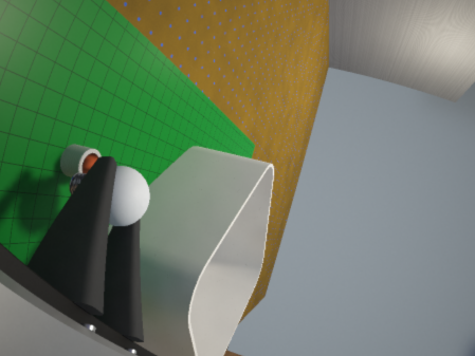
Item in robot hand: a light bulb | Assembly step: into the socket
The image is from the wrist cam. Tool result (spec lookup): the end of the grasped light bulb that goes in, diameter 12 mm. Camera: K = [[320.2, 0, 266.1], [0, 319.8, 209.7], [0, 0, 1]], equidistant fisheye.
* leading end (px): (77, 184)
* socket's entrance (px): (91, 165)
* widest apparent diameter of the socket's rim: 26 px
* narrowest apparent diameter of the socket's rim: 17 px
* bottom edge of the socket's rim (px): (87, 178)
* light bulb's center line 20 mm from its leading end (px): (107, 192)
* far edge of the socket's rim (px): (98, 168)
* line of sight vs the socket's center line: 47°
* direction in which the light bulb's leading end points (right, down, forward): [-0.96, -0.22, 0.16]
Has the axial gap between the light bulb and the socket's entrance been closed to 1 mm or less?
yes
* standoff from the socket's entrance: 0.4 mm
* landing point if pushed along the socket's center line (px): (76, 184)
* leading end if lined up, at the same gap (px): (91, 165)
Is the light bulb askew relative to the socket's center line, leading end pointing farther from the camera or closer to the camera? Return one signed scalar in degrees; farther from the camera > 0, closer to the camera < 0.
-2
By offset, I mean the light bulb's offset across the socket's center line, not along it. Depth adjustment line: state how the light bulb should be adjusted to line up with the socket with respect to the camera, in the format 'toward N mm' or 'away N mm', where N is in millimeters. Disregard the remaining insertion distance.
away 6.3 mm
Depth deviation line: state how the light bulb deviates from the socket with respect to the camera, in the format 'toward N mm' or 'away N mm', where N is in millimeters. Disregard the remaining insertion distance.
toward 6.3 mm
